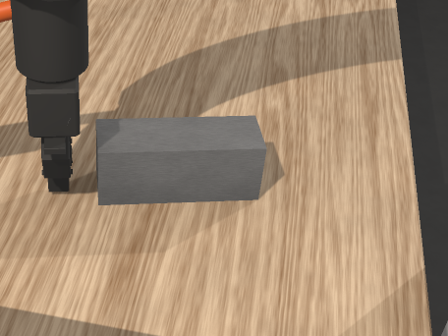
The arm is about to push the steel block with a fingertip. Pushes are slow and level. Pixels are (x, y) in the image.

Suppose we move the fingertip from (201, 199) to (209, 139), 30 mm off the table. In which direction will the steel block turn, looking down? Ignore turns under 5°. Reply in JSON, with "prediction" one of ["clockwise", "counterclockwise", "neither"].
{"prediction": "counterclockwise"}
